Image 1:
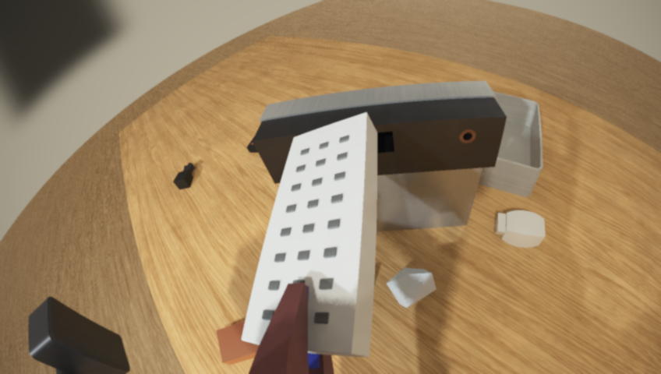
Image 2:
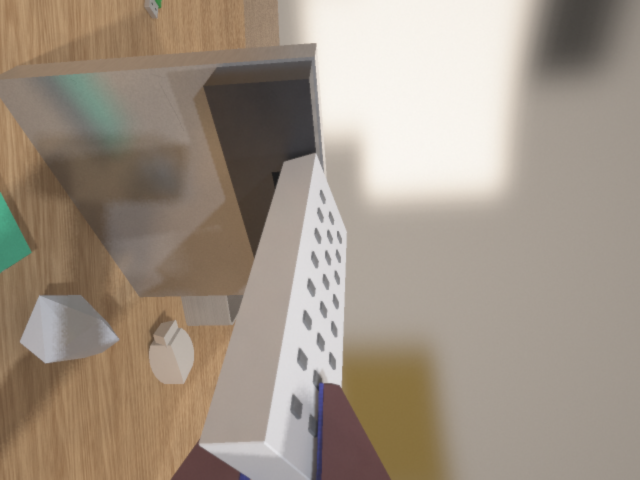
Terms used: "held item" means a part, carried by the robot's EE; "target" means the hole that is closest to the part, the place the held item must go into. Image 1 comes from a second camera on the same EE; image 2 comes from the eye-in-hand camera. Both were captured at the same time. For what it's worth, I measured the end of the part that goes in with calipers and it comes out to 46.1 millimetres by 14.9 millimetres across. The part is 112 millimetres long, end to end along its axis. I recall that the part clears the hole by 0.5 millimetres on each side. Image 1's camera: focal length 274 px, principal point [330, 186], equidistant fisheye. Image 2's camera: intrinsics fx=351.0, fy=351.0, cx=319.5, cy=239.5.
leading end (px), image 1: [334, 134]
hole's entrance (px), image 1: [354, 145]
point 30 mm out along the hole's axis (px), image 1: [352, 182]
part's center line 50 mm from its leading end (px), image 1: [322, 207]
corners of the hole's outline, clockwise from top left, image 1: [313, 139], [392, 131], [394, 151], [319, 158]
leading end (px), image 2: [317, 199]
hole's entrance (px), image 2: [295, 211]
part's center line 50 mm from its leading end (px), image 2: [306, 279]
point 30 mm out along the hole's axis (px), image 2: [289, 255]
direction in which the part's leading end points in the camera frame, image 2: [0.08, -0.67, 0.74]
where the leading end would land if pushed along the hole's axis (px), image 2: [317, 195]
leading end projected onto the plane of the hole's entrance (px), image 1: [334, 131]

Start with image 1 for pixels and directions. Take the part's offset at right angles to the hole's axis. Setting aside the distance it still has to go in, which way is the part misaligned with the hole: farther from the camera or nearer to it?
Nearer

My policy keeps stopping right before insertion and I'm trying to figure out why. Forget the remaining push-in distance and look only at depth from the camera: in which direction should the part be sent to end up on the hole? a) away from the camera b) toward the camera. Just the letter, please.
a

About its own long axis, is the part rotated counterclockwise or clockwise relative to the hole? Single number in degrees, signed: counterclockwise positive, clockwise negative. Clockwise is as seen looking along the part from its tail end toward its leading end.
15

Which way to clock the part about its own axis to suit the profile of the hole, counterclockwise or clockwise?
clockwise

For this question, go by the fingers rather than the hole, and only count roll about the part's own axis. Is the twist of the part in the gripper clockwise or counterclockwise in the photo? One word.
counterclockwise

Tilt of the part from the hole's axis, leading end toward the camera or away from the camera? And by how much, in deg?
toward, 3°

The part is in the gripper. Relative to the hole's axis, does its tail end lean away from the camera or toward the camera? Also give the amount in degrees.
away, 3°

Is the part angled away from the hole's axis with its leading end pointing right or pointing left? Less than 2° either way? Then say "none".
none

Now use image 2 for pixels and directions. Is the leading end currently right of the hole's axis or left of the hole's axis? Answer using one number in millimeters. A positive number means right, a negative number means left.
10

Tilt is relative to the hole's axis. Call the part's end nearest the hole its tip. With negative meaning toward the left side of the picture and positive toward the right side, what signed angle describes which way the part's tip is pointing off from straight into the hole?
+3°
